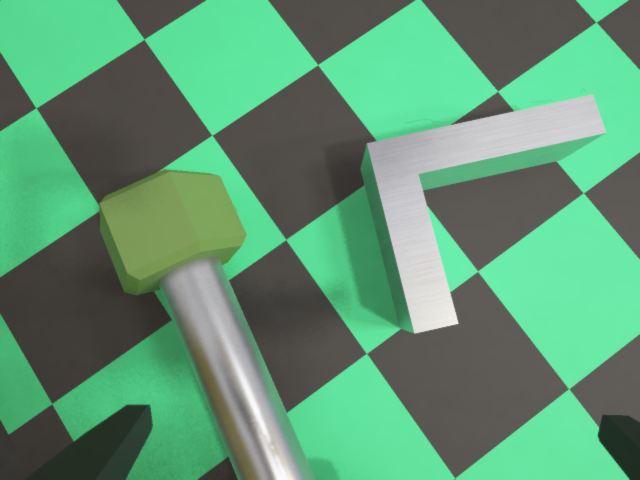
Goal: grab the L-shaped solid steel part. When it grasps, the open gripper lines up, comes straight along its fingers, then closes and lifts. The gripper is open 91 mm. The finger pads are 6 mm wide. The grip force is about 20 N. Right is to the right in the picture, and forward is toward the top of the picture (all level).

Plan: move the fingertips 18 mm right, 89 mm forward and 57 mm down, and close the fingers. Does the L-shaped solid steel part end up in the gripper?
No

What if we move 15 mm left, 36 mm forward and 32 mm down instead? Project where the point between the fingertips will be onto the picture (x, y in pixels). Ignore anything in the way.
(307, 261)

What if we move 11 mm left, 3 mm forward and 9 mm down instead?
(320, 396)
